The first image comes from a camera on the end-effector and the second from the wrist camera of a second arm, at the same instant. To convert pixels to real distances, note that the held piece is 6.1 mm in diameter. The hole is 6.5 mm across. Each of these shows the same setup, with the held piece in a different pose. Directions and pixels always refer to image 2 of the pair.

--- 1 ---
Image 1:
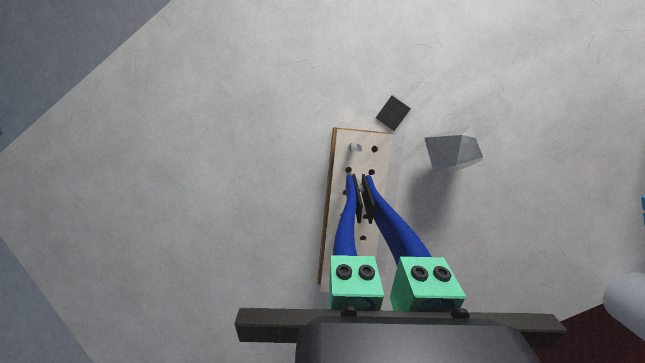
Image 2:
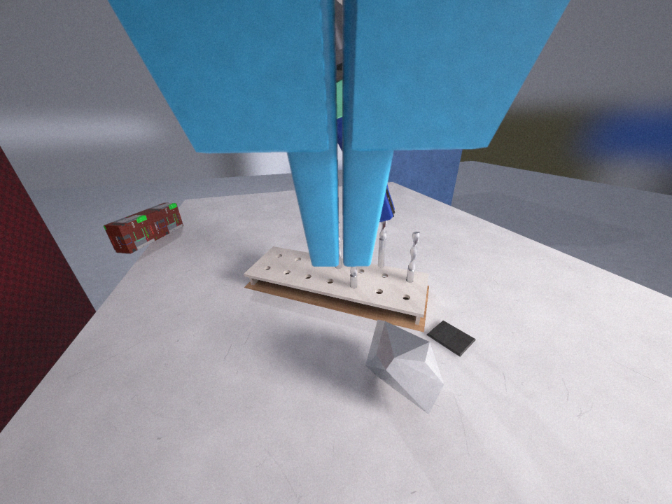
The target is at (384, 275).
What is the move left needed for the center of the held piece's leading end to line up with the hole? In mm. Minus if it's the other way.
-4
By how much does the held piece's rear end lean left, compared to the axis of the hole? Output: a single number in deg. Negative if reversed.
0
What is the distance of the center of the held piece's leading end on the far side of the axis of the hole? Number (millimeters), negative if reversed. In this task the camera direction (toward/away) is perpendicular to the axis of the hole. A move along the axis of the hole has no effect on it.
1
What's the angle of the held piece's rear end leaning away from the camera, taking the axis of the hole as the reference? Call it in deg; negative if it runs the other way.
0
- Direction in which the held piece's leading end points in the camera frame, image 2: [0.05, 0.84, 0.55]
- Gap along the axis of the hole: 10 mm

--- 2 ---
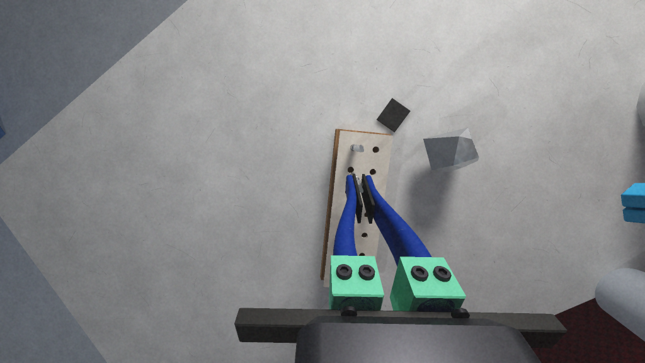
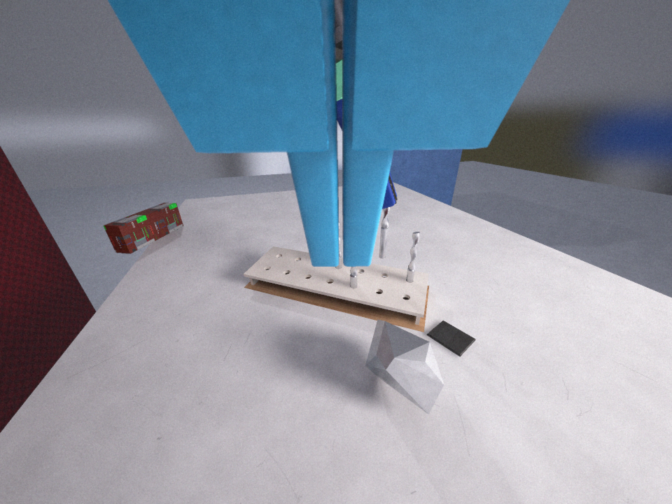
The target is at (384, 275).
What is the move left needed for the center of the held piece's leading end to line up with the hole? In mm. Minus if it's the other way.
-3
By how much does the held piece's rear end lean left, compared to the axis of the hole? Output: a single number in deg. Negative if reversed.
0
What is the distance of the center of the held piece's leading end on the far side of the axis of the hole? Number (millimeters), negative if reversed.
0
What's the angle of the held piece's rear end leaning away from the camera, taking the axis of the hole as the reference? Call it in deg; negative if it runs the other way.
4
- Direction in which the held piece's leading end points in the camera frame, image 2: [0.03, 0.87, 0.50]
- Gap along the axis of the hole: 20 mm

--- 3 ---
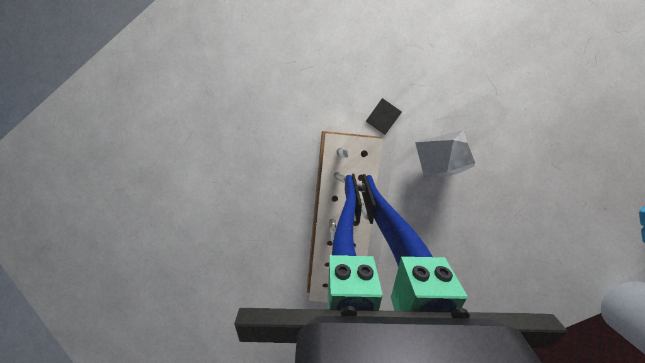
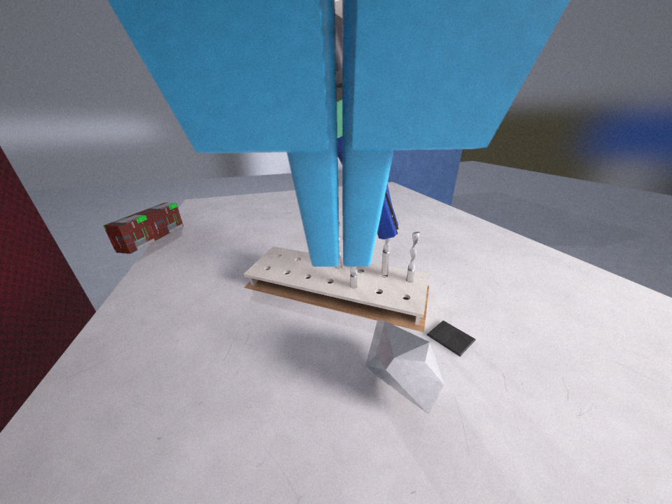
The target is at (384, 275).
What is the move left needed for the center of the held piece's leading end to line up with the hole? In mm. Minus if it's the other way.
0
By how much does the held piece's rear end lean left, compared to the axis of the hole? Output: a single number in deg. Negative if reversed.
0
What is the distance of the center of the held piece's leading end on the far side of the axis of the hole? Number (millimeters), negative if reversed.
0
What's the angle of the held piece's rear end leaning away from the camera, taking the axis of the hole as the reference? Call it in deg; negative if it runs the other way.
-12
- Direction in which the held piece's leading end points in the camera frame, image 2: [0.09, 0.71, 0.70]
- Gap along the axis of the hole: 3 mm

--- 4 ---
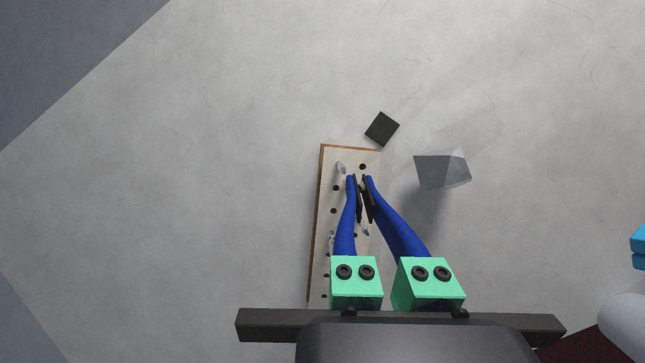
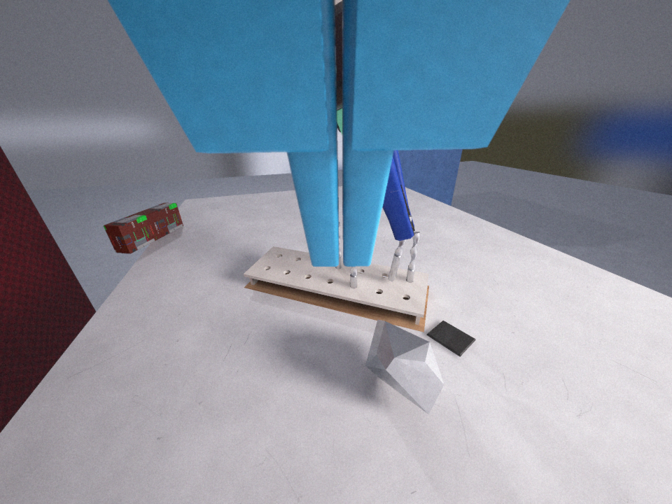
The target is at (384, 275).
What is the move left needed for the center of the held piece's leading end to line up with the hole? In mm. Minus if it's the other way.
6
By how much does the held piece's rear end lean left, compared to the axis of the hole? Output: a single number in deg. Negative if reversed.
-7
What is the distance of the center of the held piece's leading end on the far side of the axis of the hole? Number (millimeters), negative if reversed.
-9
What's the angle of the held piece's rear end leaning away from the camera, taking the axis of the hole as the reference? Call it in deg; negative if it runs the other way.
-5
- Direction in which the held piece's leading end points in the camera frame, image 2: [-0.05, 0.77, 0.63]
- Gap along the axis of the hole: 3 mm
